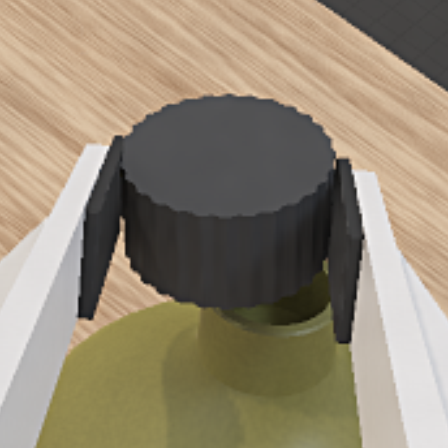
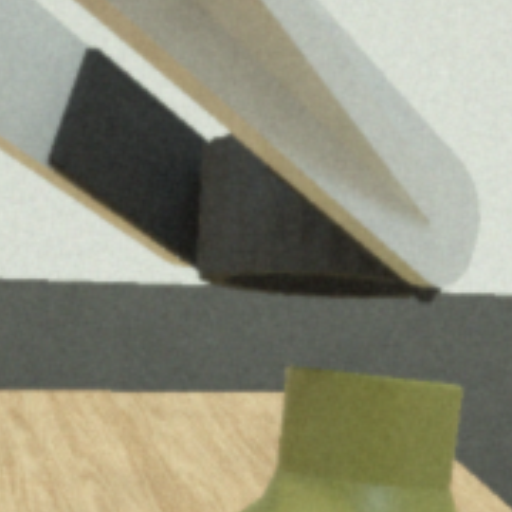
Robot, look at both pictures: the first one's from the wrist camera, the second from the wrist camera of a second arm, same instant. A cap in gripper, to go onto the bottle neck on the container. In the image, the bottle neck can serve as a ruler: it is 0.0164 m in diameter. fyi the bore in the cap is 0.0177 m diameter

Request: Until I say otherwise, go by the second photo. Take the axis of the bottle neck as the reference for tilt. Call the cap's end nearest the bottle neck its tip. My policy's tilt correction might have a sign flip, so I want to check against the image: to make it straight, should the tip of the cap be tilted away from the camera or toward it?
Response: The tip should be tilted away from the camera.
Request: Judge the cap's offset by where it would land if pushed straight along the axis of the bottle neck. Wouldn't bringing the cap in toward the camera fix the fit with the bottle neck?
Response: Yes
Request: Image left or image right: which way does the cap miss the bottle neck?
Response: Image left
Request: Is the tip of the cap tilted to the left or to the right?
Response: The tip is tilted to the right.
